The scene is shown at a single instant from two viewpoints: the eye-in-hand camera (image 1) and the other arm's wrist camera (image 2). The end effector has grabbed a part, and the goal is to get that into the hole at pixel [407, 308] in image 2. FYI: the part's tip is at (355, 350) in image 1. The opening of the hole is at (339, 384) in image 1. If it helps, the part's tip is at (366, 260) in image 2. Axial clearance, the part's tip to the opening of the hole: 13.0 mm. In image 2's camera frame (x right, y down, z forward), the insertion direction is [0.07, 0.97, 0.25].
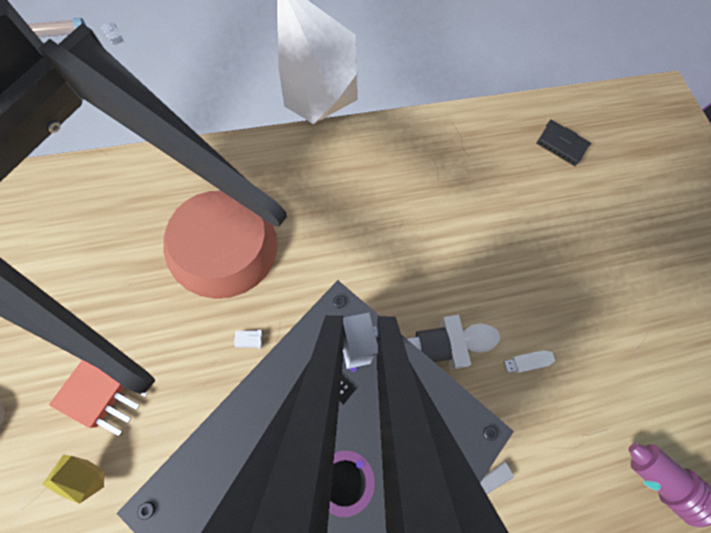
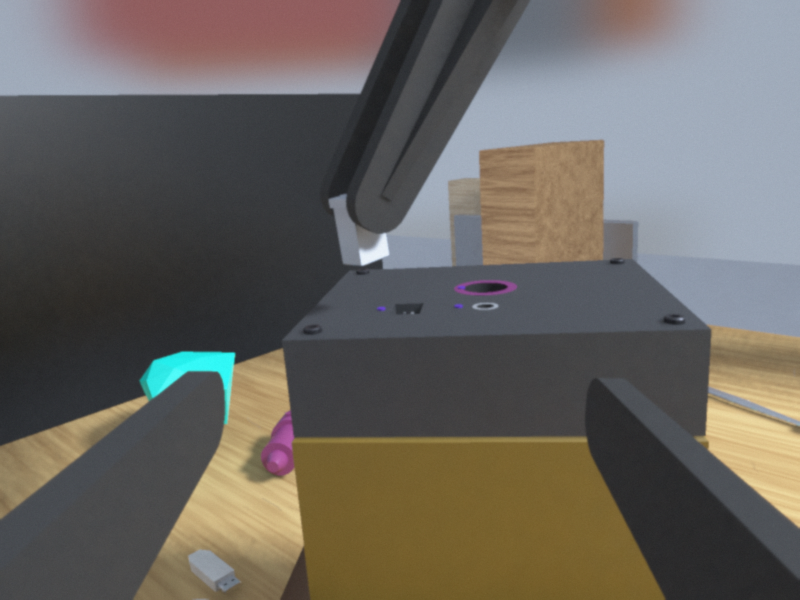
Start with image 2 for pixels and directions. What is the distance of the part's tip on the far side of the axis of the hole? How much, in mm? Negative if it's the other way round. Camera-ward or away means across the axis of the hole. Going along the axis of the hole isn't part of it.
-1.3
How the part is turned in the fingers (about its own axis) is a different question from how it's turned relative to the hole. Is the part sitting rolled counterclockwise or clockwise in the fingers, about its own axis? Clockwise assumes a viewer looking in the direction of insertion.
counterclockwise
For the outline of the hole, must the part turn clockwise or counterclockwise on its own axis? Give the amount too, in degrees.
counterclockwise, 36°
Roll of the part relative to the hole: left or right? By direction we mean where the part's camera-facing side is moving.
left
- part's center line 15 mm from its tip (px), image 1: (360, 335)
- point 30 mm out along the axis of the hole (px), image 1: (346, 374)
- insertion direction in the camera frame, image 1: [-0.10, 0.34, 0.94]
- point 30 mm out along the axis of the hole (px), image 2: (398, 185)
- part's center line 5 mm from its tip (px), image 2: (363, 239)
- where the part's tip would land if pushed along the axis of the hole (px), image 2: (370, 312)
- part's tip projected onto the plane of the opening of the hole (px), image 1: (351, 357)
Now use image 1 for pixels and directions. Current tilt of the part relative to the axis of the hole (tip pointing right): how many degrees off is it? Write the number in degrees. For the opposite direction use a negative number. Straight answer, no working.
0
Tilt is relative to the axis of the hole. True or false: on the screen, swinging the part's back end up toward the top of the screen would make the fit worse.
True
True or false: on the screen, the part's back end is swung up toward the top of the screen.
True
